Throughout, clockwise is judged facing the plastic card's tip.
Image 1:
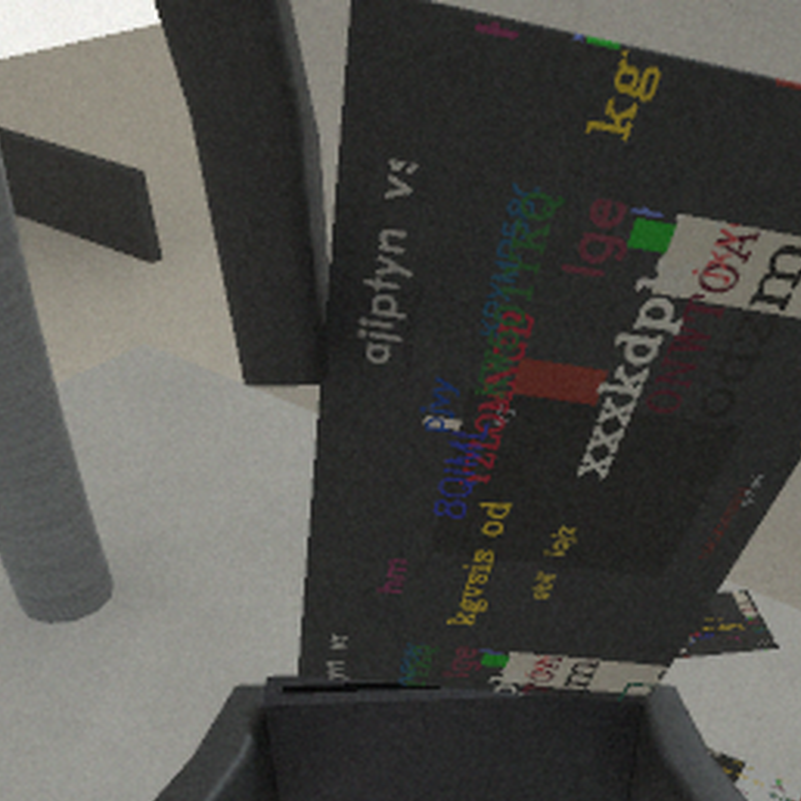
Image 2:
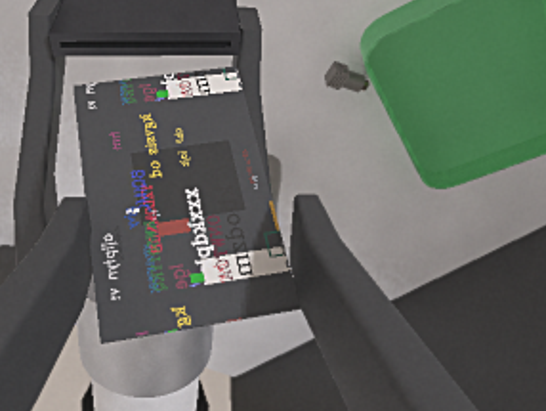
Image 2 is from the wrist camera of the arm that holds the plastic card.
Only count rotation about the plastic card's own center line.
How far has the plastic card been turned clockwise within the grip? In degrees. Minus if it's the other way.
-2
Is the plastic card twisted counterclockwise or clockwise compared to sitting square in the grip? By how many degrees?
Counterclockwise, 2°
